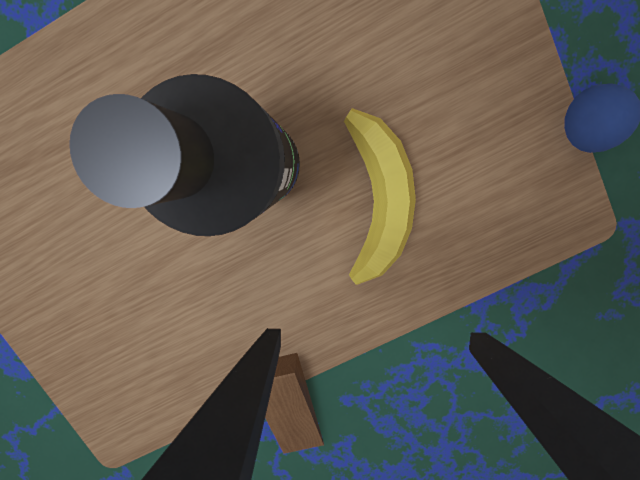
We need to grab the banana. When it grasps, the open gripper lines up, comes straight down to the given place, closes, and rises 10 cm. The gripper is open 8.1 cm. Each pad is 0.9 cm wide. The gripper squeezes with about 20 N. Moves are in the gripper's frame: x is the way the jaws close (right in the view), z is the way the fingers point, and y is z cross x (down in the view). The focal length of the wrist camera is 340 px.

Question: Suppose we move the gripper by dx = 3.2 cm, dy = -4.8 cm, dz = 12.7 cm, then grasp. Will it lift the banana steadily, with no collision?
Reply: Yes.

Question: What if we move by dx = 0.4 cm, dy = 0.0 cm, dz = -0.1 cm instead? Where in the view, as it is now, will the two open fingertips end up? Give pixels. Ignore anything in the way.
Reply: [290, 338] and [480, 341]

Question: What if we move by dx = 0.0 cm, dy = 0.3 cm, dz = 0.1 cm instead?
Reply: [281, 342] and [468, 346]
